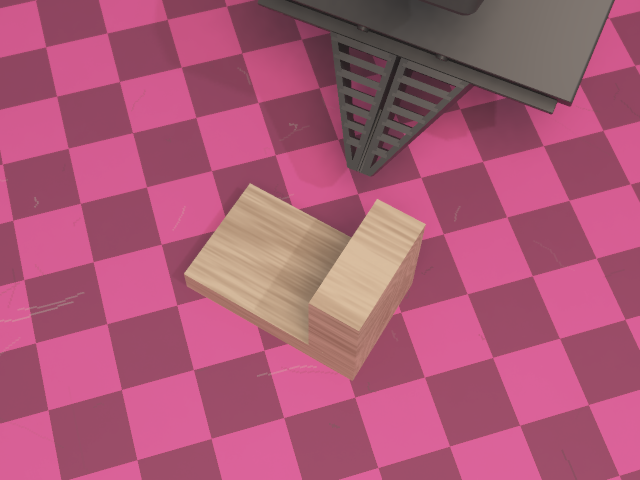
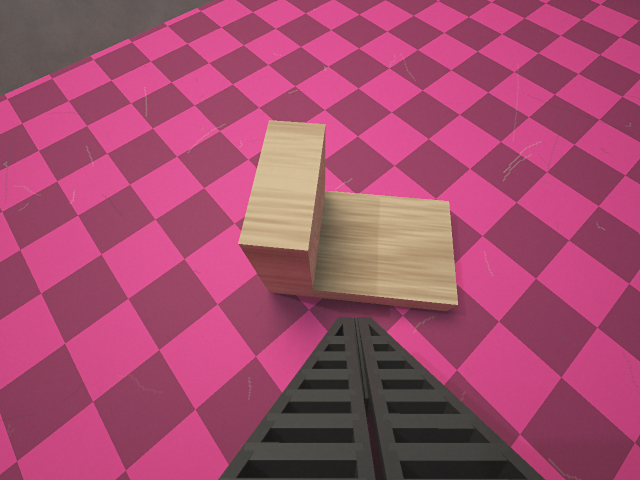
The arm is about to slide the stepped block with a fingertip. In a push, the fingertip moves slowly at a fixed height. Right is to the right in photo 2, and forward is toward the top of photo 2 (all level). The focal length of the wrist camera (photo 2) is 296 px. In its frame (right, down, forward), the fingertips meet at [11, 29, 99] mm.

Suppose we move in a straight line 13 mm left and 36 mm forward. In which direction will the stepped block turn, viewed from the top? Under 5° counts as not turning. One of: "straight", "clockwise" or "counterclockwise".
clockwise
